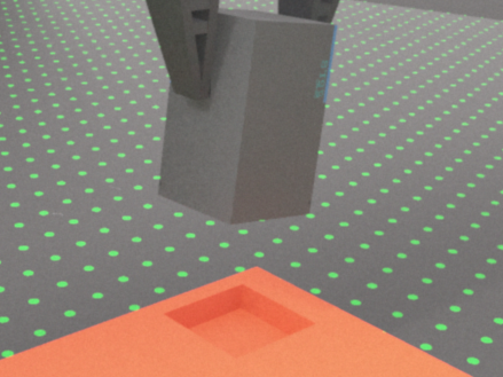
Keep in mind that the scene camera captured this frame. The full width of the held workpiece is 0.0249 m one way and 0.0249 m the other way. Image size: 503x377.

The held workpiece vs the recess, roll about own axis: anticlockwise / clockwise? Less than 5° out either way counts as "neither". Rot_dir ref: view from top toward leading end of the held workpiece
neither
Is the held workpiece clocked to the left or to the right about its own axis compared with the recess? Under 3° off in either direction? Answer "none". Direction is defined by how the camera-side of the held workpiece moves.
none
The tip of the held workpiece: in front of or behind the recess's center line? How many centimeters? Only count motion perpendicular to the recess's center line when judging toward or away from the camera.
0.27 cm behind
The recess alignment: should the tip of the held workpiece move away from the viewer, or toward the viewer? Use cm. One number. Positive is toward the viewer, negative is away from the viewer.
0.27
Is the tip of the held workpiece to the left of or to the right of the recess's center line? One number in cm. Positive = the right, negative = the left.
-0.28
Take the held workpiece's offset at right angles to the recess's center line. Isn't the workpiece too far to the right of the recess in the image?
No
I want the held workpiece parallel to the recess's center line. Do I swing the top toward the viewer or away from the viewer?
Toward
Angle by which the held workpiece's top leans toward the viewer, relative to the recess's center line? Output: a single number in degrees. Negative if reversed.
-7.9
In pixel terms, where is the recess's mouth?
x=239, y=318
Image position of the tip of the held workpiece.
x=233, y=204
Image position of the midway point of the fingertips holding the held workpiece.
x=245, y=84
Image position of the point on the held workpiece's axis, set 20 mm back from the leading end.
x=244, y=119
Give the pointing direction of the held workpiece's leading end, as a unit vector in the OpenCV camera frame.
[-0.12, 0.96, 0.26]
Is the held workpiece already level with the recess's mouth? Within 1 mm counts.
No
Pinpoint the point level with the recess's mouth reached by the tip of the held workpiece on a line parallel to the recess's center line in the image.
x=228, y=312
